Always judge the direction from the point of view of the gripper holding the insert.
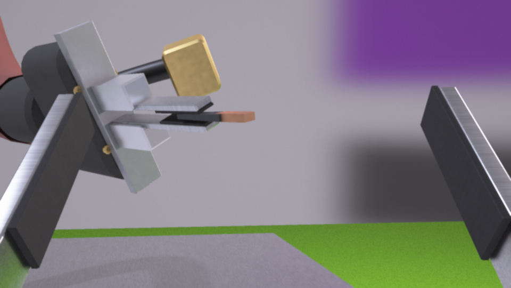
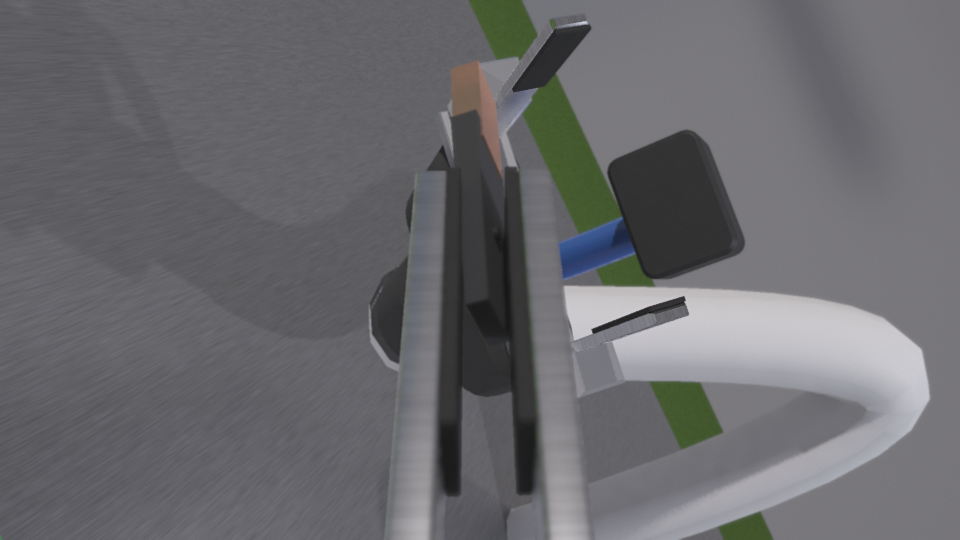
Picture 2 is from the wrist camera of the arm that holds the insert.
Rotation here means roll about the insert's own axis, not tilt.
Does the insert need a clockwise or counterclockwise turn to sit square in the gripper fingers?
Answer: Clockwise
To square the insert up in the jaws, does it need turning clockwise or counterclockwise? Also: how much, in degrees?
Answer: Clockwise, 18.4 deg
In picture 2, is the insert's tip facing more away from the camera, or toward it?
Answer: Away
